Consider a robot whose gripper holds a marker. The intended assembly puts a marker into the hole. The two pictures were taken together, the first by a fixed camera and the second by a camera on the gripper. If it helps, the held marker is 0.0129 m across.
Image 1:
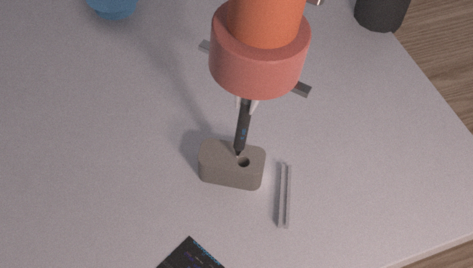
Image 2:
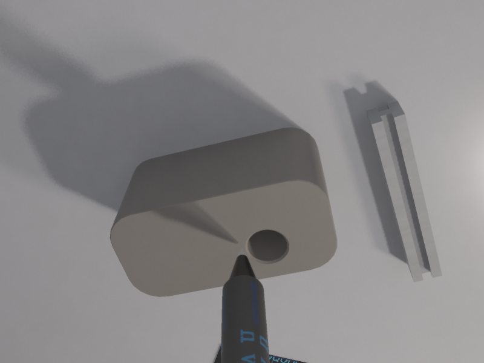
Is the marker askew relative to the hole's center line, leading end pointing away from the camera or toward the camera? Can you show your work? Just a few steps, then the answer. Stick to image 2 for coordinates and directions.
If it were straight, the marker would be seen about 39° from end-on
It's seen about 36° from end-on
Its back end leans 39 - 36 = 3° toward the camera, so its leading end points away from the camera
Answer: away
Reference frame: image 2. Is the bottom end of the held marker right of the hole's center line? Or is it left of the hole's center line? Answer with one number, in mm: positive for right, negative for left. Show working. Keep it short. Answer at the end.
Leading end at (241,249), hole at (267,246)
Gap along the axis ≈ 2.2 mm
Pushed straight in, it lands at (242,245)
Its miss has a component of 25.2 px left
Scale that way ≈ 2.86 px/mm
Offset = 25.2 / 2.86 = 8.8 mm
Answer: -8.8
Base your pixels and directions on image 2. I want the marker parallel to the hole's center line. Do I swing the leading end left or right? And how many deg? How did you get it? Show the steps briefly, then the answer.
Leading end at (241,249)
30 mm back along its center line: (243,309)
If it were straight, that would be at (239,313)
The difference has a component of 4.7 px right
At about 3.36 px/mm, that's 4.7 / 3.36 = 1.4 mm
Its back end leans asin(1.4 / 30) = 3° that way, so its leading end points left
Answer: right, 3 degrees
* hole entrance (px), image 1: (243,161)
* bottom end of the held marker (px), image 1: (236,157)
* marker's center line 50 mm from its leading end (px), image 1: (241,131)
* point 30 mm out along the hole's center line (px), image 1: (245,147)
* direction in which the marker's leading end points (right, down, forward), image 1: [-0.11, 0.59, 0.80]
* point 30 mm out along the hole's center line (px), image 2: (268,309)
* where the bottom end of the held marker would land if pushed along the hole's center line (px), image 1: (236,158)
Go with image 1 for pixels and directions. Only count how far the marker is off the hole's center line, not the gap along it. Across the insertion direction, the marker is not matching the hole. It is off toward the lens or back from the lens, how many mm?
Back from the lens, 3.5 mm.
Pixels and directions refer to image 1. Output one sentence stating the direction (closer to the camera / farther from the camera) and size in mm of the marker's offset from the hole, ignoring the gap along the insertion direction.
The marker is 3.5 mm farther from the camera.
